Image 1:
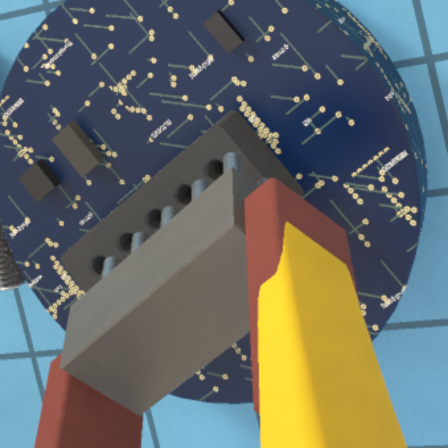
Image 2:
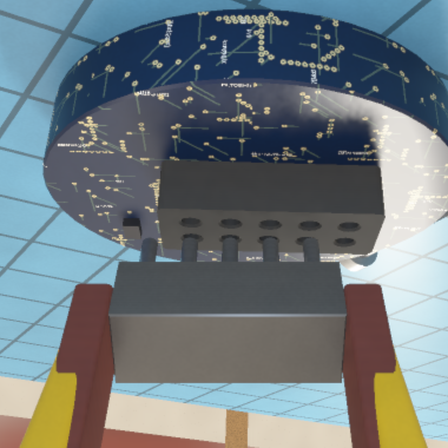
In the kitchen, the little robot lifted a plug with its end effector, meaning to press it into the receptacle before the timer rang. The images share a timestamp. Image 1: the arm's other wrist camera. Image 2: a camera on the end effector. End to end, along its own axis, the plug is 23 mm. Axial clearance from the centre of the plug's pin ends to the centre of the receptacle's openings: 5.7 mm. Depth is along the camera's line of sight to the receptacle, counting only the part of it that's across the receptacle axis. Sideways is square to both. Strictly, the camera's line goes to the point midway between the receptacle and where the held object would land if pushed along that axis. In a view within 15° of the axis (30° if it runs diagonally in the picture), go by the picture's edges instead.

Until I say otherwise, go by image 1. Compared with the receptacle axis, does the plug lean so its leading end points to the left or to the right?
Left
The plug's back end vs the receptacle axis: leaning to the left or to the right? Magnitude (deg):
26° right
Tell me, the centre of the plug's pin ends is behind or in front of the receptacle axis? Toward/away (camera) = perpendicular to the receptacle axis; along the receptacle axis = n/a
In front
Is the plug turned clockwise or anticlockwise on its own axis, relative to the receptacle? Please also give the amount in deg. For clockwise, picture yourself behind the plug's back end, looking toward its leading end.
2° anticlockwise
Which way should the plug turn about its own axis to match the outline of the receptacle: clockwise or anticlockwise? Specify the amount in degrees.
2° clockwise
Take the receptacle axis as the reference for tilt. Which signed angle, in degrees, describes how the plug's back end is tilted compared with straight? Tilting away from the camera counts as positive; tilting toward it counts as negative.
+4°
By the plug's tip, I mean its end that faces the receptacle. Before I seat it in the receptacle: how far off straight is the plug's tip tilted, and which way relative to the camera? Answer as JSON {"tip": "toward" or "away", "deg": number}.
{"tip": "toward", "deg": 4}
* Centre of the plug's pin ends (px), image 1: (187, 224)
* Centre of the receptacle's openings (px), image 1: (170, 237)
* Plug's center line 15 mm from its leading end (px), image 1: (185, 289)
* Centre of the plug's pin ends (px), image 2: (230, 259)
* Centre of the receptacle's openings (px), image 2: (269, 232)
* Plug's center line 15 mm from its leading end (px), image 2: (229, 316)
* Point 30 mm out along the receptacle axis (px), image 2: (268, 389)
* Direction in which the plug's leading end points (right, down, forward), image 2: [0.00, -0.45, 0.90]
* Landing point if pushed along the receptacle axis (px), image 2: (231, 232)
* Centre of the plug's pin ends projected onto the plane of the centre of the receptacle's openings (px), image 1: (197, 212)
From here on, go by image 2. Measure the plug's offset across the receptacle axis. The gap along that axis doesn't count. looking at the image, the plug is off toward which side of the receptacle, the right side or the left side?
the left side
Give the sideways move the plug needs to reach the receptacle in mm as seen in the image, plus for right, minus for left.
+7.8 mm
